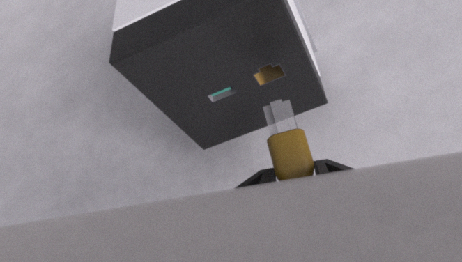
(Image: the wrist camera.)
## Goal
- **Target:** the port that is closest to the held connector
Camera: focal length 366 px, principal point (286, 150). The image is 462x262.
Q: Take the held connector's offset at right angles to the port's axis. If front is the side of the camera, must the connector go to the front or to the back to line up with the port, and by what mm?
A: To the front, 1.6 mm.
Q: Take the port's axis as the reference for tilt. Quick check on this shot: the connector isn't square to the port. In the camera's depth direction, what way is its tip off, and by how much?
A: Toward the camera, 14°
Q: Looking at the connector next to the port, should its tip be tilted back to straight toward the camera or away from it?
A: Its tip should be tilted back away from the camera.
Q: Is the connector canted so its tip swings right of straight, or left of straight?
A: Left
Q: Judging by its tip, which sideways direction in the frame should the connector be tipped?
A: Right
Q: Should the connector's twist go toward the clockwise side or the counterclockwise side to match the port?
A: counterclockwise
